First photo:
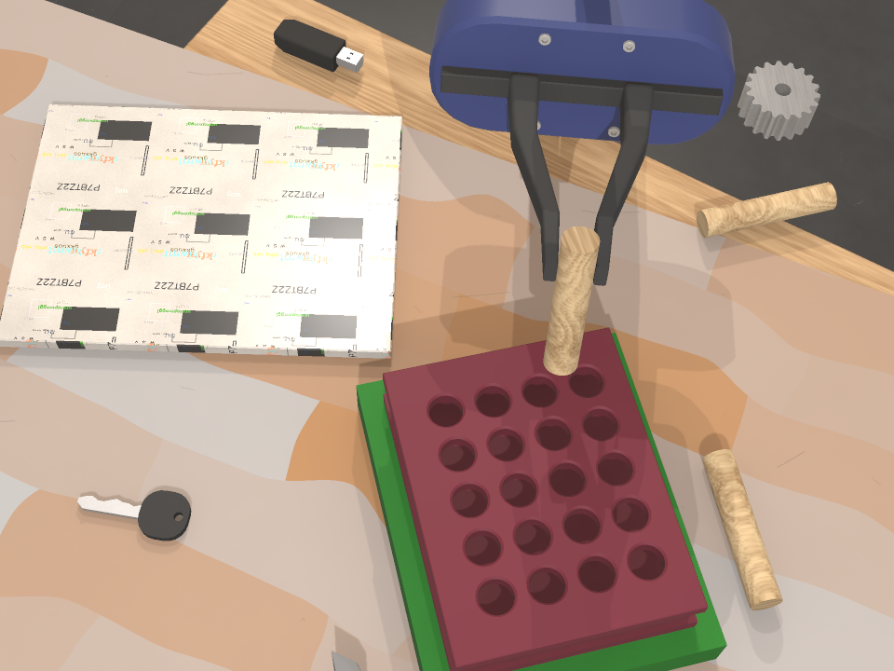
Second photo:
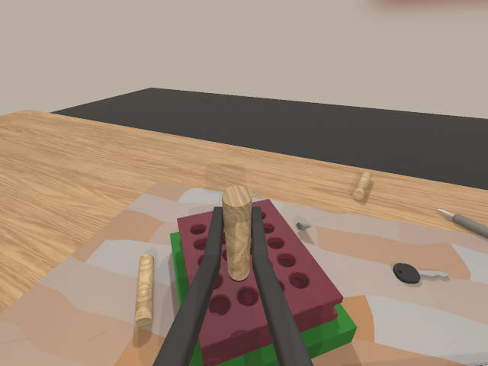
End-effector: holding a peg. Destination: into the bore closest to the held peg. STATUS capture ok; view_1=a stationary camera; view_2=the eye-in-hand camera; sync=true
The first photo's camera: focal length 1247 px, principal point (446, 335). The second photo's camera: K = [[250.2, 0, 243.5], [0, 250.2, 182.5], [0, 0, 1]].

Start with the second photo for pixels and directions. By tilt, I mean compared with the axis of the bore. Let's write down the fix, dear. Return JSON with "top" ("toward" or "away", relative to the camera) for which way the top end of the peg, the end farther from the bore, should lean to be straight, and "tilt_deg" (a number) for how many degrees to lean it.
{"top": "away", "tilt_deg": 12}

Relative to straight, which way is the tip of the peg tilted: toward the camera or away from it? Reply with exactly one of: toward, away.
away

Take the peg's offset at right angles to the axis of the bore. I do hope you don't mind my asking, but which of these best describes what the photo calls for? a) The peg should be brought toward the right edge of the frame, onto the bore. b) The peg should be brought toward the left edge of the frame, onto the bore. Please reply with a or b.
a

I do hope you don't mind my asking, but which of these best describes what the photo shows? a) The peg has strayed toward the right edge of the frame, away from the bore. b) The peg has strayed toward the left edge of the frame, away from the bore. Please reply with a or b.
b

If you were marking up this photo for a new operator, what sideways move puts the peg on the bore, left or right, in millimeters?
Right, 5.6 mm
